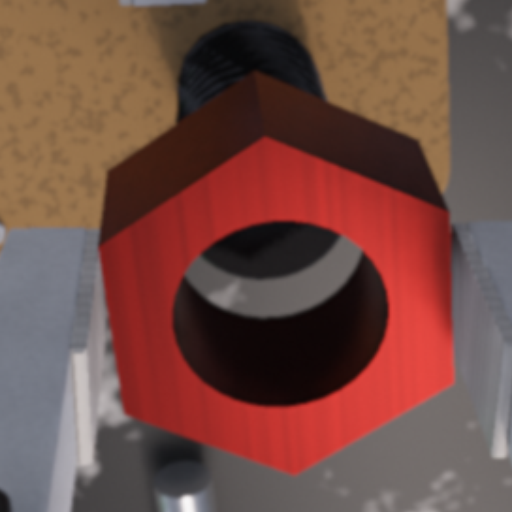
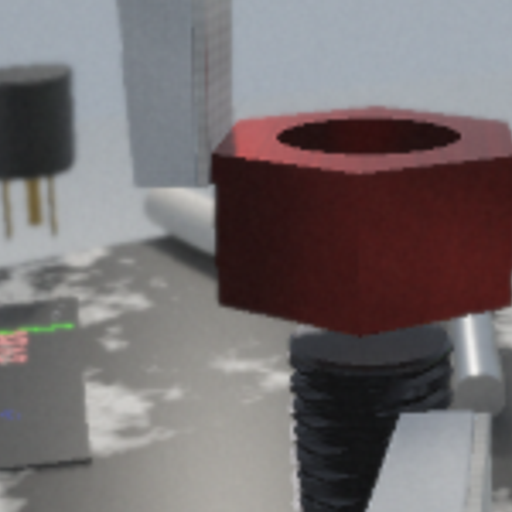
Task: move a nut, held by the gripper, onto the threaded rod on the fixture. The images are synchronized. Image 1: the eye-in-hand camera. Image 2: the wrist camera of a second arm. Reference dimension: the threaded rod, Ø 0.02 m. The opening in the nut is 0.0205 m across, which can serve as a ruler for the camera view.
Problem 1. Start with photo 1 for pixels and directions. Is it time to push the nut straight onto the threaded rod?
Yes. It's lined up and straight, so slide it straight on.
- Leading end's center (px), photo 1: (269, 233)
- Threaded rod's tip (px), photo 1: (264, 207)
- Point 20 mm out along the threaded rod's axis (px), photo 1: (277, 298)
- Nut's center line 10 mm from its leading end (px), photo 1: (275, 280)
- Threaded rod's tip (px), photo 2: (369, 335)
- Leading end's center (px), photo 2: (368, 280)
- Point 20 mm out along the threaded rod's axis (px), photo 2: (369, 168)
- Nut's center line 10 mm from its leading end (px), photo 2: (368, 196)
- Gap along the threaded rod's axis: 6.8 mm
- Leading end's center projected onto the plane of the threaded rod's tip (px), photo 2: (369, 336)
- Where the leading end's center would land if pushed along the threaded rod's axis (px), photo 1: (265, 205)
